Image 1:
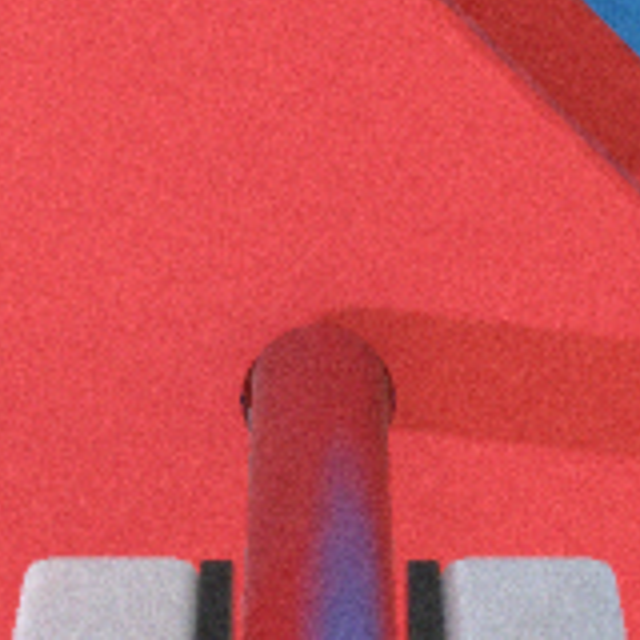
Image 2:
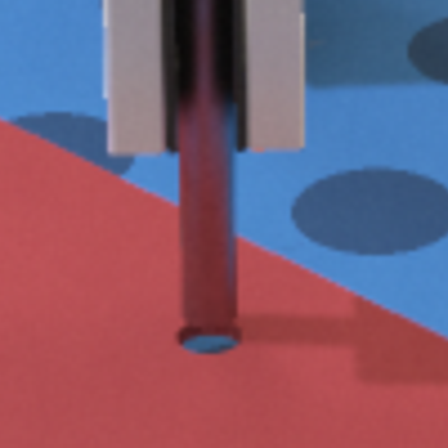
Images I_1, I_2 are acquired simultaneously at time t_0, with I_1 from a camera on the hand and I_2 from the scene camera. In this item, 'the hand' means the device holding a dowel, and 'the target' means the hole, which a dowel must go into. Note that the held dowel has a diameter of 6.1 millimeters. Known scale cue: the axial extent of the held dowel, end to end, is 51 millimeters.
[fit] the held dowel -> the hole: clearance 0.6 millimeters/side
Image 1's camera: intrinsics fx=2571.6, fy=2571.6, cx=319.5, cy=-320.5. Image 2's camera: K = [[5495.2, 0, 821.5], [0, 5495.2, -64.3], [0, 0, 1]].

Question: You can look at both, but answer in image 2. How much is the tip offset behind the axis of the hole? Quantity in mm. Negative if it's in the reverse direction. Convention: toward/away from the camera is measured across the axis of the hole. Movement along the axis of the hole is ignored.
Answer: 2

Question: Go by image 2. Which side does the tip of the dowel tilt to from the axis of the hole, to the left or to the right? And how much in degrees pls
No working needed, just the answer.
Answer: 0°

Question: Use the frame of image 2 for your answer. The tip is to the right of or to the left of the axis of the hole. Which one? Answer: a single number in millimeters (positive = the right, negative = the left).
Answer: 0

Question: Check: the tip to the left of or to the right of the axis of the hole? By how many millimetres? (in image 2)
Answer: 0 mm

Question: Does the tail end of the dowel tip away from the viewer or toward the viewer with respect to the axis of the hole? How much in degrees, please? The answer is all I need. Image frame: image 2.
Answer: Toward, 2°

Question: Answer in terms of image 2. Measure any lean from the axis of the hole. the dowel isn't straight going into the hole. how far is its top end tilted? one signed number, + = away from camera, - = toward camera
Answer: -2°
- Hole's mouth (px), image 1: (318, 400)
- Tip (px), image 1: (318, 382)
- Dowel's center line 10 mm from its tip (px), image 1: (319, 514)
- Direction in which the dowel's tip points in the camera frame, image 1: [0.00, -0.29, 0.96]
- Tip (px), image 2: (209, 312)
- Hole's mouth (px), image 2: (210, 336)
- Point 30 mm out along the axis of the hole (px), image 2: (204, 99)
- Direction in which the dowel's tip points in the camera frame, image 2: [-0.04, 0.86, 0.51]
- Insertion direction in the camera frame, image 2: [-0.03, 0.88, 0.47]
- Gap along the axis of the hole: 2 mm
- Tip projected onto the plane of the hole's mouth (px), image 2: (210, 326)
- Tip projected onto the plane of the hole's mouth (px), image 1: (318, 362)

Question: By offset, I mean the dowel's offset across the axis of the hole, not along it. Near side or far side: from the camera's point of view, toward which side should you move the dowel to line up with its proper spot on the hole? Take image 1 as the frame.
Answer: Far side

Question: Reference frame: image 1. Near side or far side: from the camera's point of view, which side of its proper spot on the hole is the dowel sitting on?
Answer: Near side
